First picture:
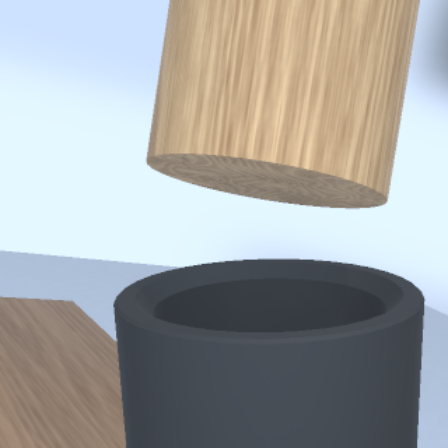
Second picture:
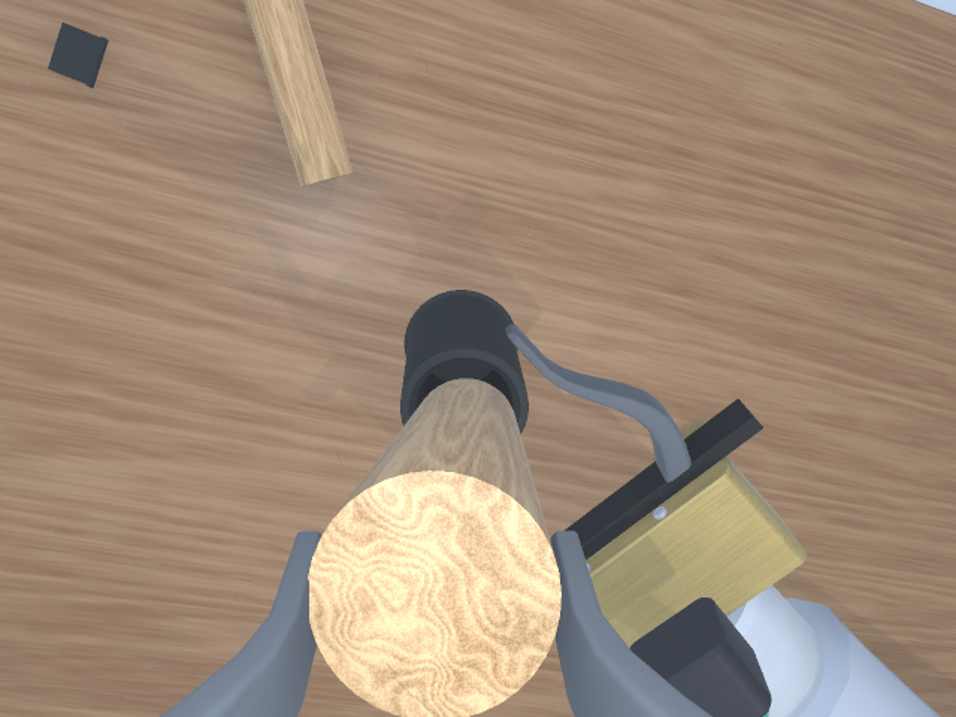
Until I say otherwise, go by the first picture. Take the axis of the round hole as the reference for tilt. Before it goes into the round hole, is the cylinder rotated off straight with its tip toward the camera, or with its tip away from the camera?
It's rotated with its tip toward the camera.
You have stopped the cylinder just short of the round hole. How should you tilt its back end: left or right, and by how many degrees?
Left, 9.9°
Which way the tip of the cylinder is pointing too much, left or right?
It points too much to the left.
